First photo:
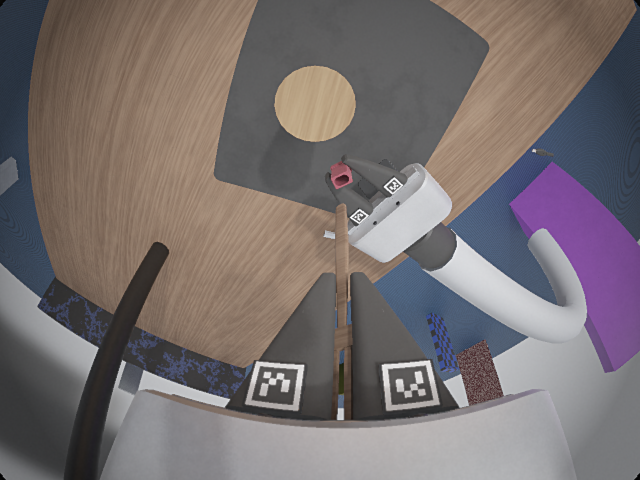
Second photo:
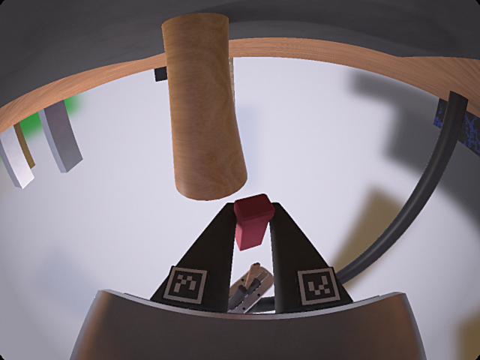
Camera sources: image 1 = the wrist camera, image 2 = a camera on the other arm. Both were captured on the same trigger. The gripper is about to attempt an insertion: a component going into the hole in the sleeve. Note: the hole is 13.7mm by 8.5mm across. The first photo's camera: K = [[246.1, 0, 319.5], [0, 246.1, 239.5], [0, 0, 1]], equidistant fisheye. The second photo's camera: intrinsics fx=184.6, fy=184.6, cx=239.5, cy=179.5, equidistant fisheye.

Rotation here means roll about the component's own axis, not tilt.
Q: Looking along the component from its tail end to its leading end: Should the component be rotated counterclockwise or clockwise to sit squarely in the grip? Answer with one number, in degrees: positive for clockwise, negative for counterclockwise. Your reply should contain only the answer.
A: 26
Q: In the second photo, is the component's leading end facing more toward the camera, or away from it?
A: Toward
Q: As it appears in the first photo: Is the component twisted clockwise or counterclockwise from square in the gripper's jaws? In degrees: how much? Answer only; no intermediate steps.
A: 26° counterclockwise
